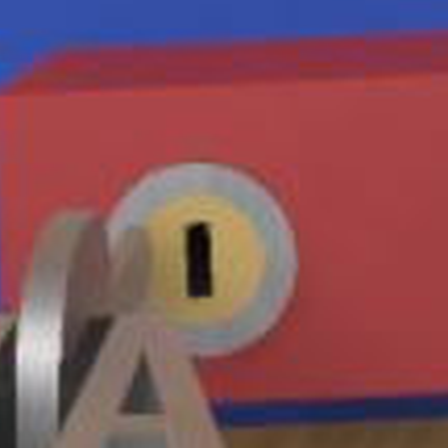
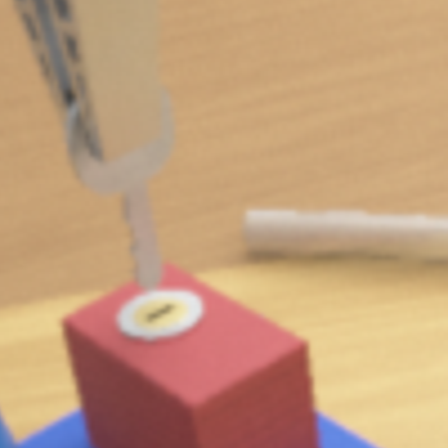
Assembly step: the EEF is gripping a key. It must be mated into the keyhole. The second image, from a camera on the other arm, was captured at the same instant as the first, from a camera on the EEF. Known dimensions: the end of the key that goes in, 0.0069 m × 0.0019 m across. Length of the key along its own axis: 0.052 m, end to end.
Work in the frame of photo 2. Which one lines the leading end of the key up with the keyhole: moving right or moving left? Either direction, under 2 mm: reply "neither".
neither
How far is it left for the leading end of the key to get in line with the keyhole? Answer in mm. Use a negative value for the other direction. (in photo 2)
-1.1
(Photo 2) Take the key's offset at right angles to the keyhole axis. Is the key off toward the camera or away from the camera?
away from the camera
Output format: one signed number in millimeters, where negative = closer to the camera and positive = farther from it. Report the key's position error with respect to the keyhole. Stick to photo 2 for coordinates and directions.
5.4
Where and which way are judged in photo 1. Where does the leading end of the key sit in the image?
(141, 253)
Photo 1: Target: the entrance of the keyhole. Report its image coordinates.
(198, 260)
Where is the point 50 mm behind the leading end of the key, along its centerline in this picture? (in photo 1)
(44, 437)
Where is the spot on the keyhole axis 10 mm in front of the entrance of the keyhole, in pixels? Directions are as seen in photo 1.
(188, 286)
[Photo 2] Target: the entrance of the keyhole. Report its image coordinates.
(160, 313)
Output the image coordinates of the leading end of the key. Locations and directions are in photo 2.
(151, 289)
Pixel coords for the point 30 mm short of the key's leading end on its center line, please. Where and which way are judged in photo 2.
(128, 173)
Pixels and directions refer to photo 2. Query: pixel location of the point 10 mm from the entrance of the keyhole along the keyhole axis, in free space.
(153, 275)
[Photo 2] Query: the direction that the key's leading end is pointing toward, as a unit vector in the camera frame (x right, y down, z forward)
[0.03, 0.78, 0.62]
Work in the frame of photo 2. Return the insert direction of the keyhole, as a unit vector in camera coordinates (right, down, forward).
[0.01, 0.78, 0.62]
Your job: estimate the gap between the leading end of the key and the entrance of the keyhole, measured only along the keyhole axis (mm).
3.4 mm
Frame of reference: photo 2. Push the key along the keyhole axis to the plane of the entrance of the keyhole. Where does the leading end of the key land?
(153, 301)
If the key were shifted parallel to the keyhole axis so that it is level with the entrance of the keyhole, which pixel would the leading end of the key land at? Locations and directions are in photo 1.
(145, 245)
